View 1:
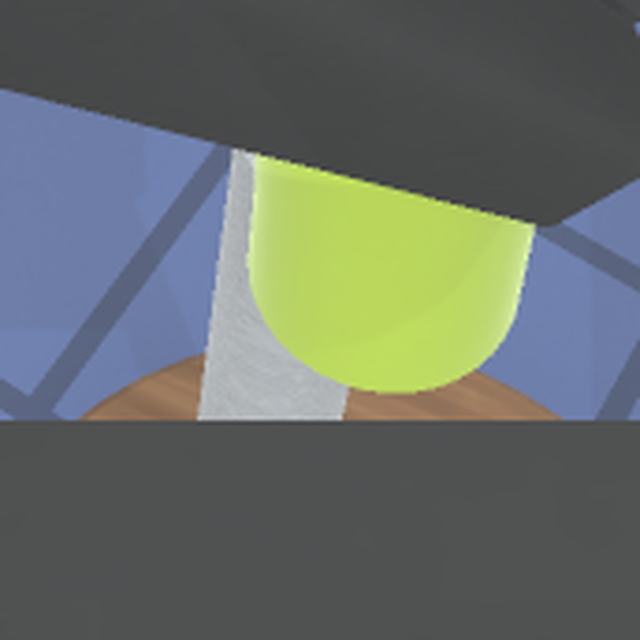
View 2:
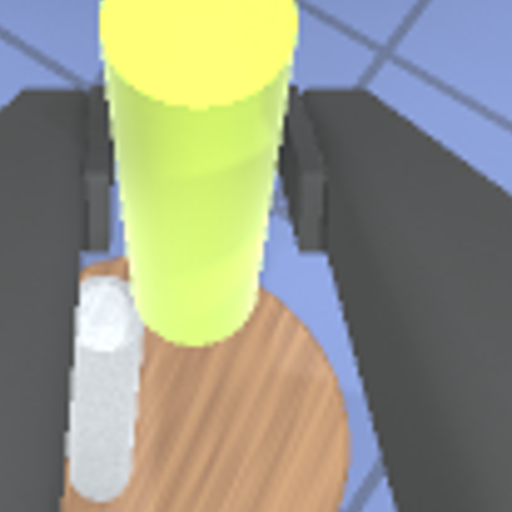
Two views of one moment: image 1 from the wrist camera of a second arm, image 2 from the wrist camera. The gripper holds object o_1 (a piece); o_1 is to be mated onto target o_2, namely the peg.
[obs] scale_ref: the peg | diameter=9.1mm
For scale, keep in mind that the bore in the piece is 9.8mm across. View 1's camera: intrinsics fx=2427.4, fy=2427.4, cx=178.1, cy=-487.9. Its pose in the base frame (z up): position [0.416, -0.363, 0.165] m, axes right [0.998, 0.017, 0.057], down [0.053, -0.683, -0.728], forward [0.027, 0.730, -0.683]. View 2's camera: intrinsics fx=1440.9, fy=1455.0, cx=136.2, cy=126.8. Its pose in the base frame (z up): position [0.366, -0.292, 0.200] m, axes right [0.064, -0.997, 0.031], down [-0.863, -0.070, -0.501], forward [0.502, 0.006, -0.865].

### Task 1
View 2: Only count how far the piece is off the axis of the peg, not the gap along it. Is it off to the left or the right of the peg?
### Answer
right
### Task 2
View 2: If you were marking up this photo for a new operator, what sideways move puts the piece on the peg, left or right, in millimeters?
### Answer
Left, 9.8 mm
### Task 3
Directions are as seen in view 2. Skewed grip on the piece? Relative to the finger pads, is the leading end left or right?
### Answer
right
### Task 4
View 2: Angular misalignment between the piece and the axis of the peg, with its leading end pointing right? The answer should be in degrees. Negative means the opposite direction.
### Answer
+3
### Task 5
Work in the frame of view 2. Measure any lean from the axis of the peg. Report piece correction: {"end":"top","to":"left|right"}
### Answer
{"end":"top","to":"right"}
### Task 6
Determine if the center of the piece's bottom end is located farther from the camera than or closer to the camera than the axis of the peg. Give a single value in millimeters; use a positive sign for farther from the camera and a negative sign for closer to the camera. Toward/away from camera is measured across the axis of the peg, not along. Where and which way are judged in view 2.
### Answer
+3.1
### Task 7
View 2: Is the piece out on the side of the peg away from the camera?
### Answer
Yes
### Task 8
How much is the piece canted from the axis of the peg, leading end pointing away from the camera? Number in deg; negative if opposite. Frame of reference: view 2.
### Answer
+1
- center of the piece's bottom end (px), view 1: [383, 271]
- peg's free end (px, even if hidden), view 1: [322, 109]
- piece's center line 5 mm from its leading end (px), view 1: [392, 214]
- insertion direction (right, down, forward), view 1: [-0.06, 0.73, 0.68]
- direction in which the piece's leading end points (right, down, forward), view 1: [-0.03, 0.77, 0.64]
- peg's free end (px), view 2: [104, 306]
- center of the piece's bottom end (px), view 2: [194, 287]
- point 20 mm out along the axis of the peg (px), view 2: [106, 225]
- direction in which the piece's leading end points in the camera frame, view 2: [0.03, 0.48, 0.87]
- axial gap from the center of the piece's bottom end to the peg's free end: 0.6 mm
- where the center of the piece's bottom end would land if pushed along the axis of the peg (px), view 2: [194, 289]
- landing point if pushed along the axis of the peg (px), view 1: [382, 277]
